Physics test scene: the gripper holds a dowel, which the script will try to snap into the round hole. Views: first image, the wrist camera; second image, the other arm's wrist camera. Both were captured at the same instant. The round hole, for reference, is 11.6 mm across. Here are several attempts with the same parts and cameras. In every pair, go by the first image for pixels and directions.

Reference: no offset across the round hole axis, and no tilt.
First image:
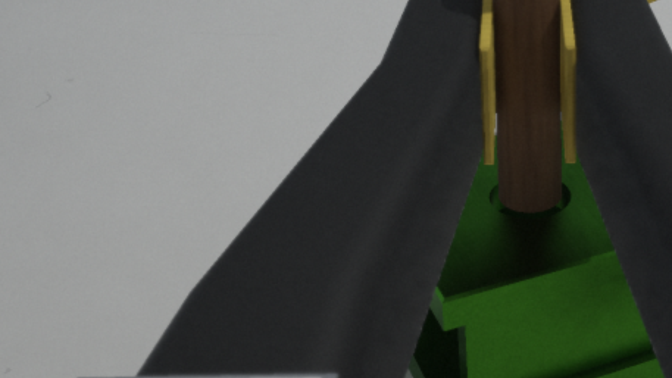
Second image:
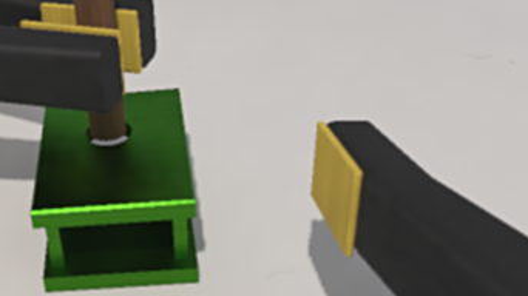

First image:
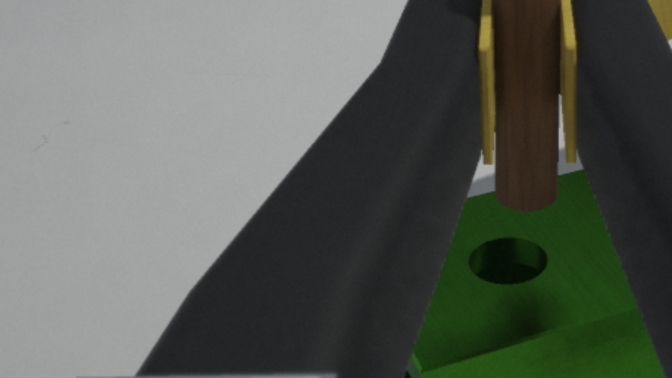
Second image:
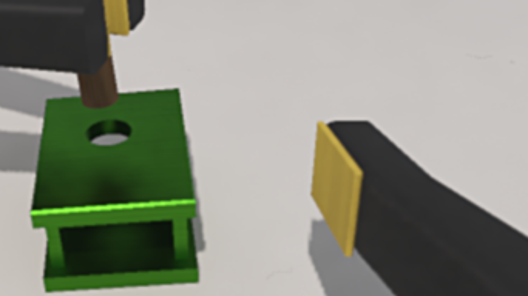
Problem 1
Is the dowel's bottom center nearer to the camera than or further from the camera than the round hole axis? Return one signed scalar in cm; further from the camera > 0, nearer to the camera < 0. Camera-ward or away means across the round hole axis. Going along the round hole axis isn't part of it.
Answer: 0.03

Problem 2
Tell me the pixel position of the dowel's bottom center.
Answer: (526, 193)

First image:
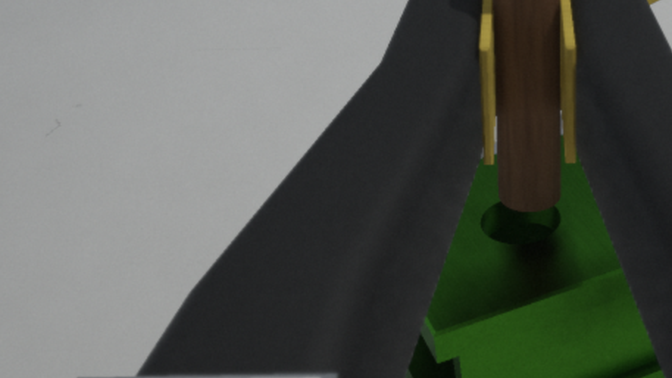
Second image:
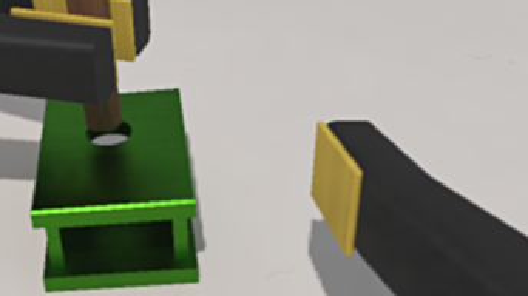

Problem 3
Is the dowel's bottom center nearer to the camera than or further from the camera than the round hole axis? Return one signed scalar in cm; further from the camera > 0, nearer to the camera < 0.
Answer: -0.01

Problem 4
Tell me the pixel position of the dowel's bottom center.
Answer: (529, 193)

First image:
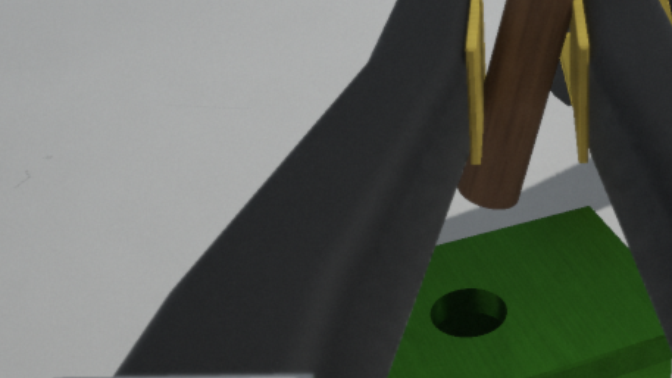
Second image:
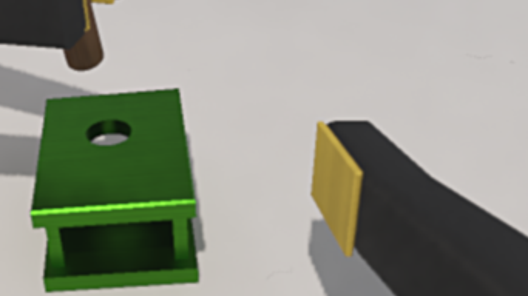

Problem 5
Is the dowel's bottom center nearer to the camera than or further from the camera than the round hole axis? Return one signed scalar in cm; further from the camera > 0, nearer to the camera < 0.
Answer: -0.21

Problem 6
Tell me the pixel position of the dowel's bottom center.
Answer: (488, 191)

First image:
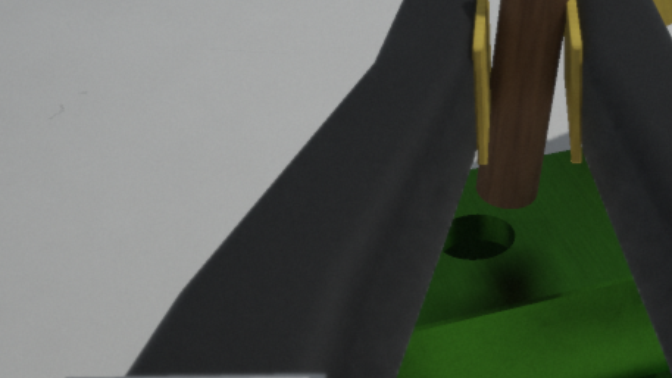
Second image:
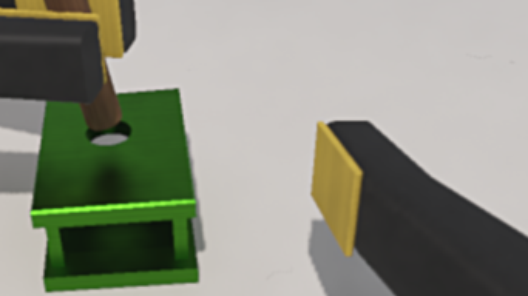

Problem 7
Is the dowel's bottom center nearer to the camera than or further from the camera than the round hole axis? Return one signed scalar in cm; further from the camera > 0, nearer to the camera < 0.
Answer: 0.10

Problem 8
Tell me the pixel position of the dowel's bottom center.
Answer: (506, 189)

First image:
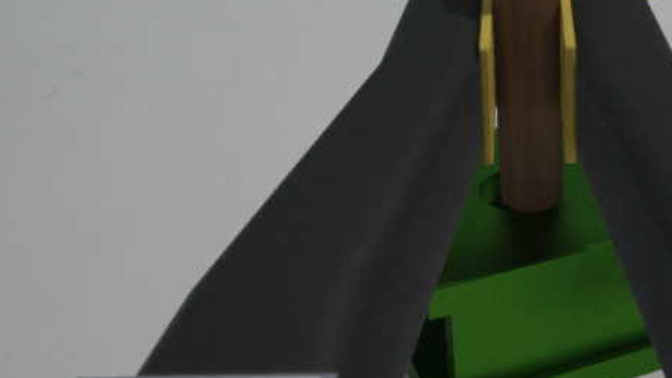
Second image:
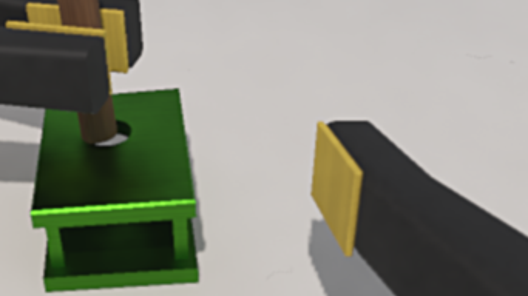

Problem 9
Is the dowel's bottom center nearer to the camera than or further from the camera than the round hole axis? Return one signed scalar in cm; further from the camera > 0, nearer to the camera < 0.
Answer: -0.17

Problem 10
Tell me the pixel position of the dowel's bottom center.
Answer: (532, 193)
